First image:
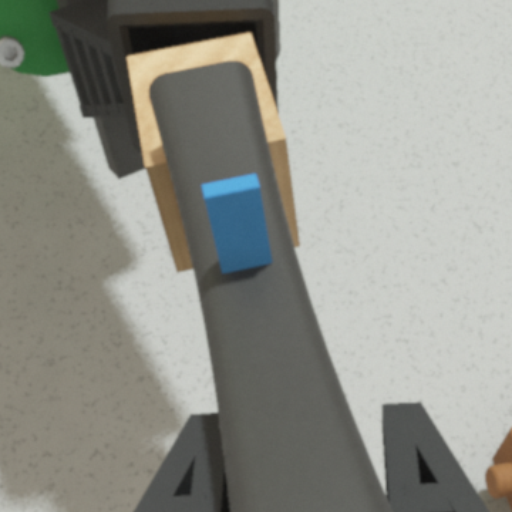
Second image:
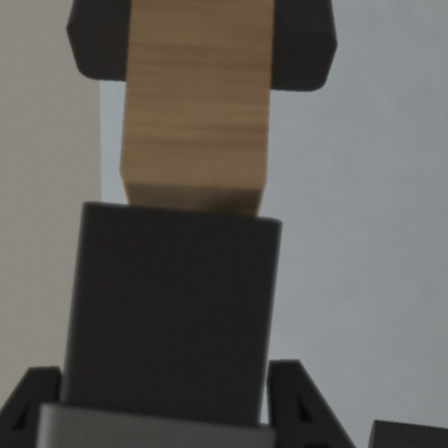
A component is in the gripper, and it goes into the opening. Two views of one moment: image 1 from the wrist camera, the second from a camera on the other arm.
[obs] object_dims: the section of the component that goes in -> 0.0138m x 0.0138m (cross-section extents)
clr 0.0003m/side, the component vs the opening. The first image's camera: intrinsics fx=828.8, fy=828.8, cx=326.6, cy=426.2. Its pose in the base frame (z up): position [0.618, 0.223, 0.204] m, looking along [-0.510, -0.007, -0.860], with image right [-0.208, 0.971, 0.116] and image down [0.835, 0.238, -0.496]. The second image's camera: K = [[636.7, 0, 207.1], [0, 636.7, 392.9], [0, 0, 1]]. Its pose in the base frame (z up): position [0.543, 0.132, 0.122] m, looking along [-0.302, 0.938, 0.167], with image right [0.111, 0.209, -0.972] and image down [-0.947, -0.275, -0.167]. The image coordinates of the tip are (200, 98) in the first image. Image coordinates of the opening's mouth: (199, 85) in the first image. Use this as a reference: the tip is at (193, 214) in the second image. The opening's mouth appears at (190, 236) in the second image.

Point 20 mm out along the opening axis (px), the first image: (202, 203)
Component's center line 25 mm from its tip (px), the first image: (235, 236)
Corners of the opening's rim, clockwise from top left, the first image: (127, 31), (256, 26), (262, 133), (148, 139)
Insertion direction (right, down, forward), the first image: [-0.10, -0.84, 0.54]
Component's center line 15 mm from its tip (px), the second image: (200, 81)
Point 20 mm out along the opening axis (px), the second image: (212, 45)
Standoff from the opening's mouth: 2.3 mm
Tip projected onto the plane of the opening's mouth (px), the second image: (190, 236)
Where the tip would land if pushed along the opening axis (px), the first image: (200, 86)

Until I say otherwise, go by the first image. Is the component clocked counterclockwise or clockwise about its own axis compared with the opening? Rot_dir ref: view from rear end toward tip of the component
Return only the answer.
Counterclockwise

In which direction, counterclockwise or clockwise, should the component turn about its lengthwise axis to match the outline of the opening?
Clockwise

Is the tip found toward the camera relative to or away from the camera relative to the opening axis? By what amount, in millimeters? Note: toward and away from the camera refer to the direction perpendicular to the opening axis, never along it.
0.0 mm

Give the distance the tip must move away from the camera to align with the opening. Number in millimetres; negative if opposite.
0.0

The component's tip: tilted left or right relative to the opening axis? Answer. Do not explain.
Left

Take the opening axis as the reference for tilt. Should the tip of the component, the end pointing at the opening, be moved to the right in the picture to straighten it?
Yes

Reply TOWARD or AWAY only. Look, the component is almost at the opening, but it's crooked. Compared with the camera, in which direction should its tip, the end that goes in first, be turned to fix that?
TOWARD

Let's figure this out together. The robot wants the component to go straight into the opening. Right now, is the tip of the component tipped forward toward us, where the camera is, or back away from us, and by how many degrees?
Back away from us, 5 degrees.

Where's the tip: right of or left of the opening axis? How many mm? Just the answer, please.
Right, 0.1 mm
